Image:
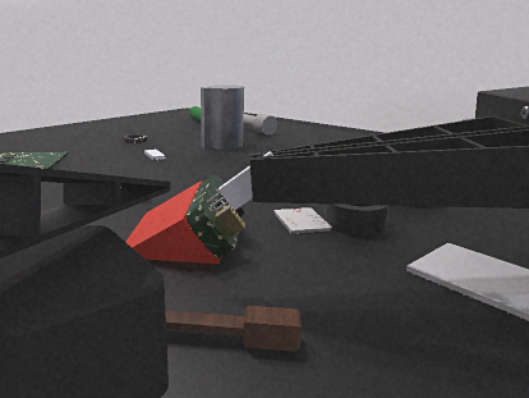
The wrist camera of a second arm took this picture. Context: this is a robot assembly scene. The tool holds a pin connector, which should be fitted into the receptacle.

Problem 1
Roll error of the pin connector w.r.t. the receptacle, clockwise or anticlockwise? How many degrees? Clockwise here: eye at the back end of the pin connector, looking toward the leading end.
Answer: Can't tell exactly from this view: probably between 6° clockwise and 25° anticlockwise. A closer look or another angle would help.
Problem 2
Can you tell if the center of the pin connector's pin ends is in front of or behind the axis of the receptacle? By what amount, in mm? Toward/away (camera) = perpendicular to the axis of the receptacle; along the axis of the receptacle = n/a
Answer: Can't tell exactly from this view: probably between 32.0 mm in front and 22.0 mm in front. A closer look or another angle would help.
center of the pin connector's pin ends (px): (212, 209)
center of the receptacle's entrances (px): (237, 215)
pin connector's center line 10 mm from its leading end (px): (231, 196)
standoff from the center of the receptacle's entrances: 0.2 mm
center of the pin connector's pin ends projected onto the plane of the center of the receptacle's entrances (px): (212, 209)
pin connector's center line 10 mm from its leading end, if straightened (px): (231, 196)
